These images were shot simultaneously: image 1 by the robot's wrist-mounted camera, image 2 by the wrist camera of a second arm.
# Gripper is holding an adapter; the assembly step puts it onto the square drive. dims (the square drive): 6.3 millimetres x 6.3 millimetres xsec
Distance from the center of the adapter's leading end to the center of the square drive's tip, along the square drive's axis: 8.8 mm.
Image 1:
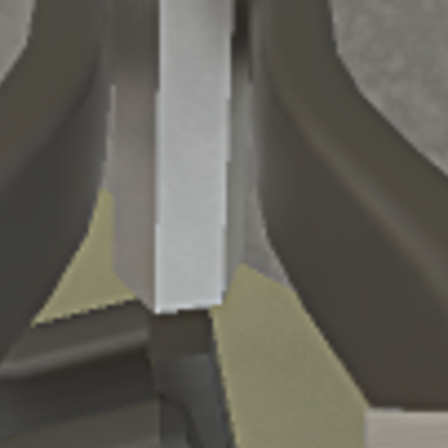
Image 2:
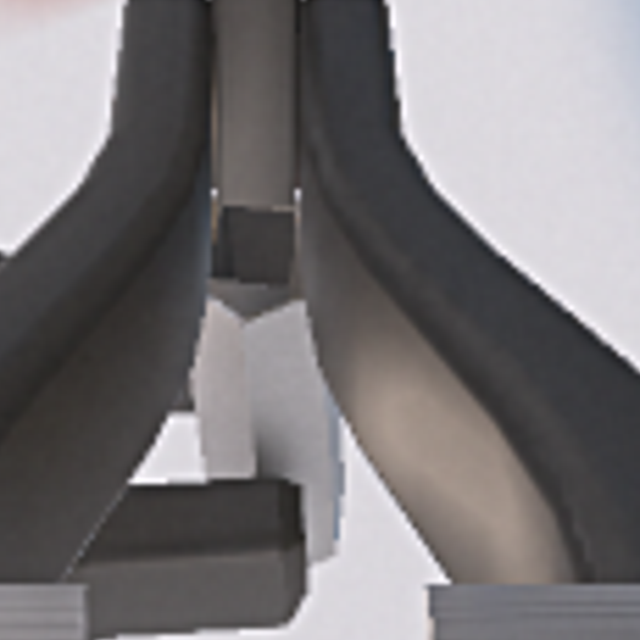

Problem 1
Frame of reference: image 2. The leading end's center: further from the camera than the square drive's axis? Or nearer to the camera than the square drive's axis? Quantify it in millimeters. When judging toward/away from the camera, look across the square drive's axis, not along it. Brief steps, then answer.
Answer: Image 2: leading end at (253, 245), square drive at (255, 175)
Image 1: leading end at (177, 266), square drive at (179, 330)
Let g be the gap along the axis, d the offset away from image 2's camera, and s the offset to the right in image 2
s ≈ -0.2 mm
In image 2 it looks 5.3 mm out along the axis: 0.7 g - 0.72 d = 5.3
In image 1 it looks 1.1 mm across the axis (right is positive): 0.99 d + 0.15 s = 1.1
Solving: g = 8.7 mm, d = 1.1 mm
=> Further, 1.1 mm
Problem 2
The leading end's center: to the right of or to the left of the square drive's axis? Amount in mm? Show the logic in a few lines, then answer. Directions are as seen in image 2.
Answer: Leading end at (253, 245), square drive at (255, 175)
Gap along the axis ≈ 8.8 mm
Pushed straight on, it lands at (253, 164)
Its miss has a component of 2.2 px to the left
Scale that way ≈ 12.65 px/mm
Offset = 2.2 / 12.65 = 0.2 mm
=> Left, 0.2 mm
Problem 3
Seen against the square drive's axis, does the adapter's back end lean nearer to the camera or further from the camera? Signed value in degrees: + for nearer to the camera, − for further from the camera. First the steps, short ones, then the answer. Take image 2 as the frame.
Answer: Leading end at (253, 245)
30 mm back along its center line: (272, 436)
If it were straight, that would be at (254, 491)
The difference has a component of 51.7 px further from the camera
At about 10.04 px/mm, that's 51.7 / 10.04 = 5.1 mm
Its back end leans asin(5.1 / 30) = 10° that way, so its leading end points nearer to the camera
=> -10
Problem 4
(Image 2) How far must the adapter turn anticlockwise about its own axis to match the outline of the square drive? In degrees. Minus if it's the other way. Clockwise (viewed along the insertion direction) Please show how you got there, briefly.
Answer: Across its leading end, its midline runs from (183, 237) to (324, 253)
Matched to the square drive, that would run from (182, 247) to (325, 242)
So it's rolled about 9° anticlockwise
=> -9
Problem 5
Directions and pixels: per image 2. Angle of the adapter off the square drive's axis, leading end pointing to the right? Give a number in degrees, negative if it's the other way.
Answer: -3
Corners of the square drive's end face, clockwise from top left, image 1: (149, 309), (208, 301), (211, 353), (149, 361)
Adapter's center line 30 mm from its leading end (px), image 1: (183, 10)
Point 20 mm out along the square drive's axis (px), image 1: (148, 180)
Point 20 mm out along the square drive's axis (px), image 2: (255, 353)
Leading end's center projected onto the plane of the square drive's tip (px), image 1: (190, 330)
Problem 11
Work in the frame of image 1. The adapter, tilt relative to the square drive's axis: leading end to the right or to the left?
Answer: Left
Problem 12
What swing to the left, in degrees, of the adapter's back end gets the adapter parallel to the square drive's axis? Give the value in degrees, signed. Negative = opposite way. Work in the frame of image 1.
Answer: +10
